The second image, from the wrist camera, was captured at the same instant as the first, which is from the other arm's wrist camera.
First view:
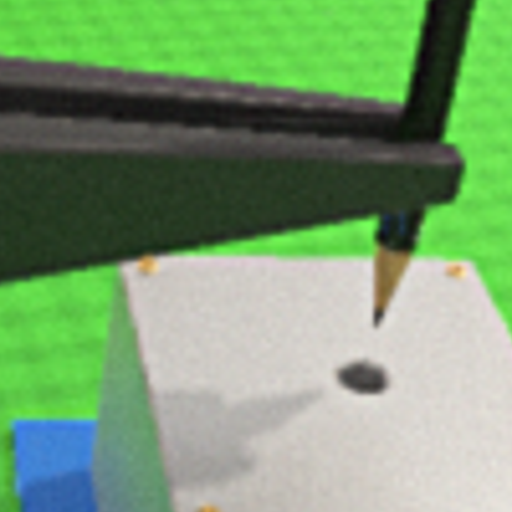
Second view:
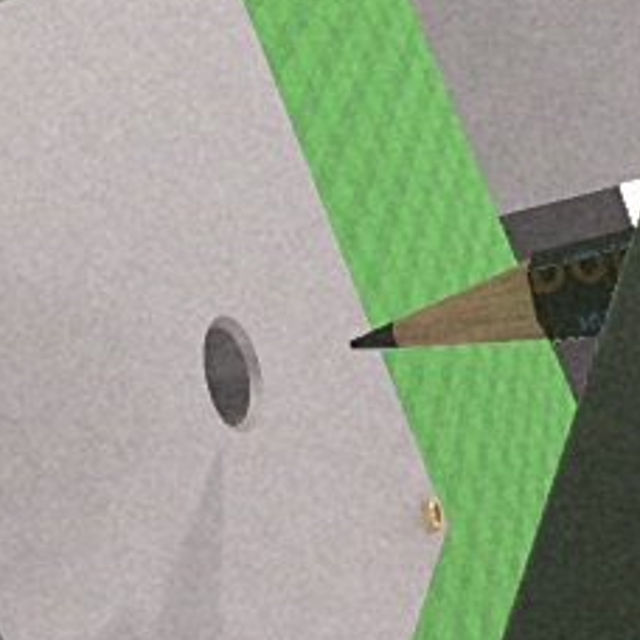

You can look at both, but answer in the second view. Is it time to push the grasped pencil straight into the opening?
Yes. It's lined up and straight, so guide it straight in.
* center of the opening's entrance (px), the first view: [363, 376]
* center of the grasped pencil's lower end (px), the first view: [375, 326]
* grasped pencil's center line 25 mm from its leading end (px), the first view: [403, 213]
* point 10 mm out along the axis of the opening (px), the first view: [373, 334]
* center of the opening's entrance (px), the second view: [234, 374]
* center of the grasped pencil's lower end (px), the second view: [351, 345]
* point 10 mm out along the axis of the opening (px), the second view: [331, 350]
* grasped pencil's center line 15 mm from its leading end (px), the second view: [501, 308]
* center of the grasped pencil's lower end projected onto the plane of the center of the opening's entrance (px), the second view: [234, 374]
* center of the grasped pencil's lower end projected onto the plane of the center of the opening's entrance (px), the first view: [363, 376]
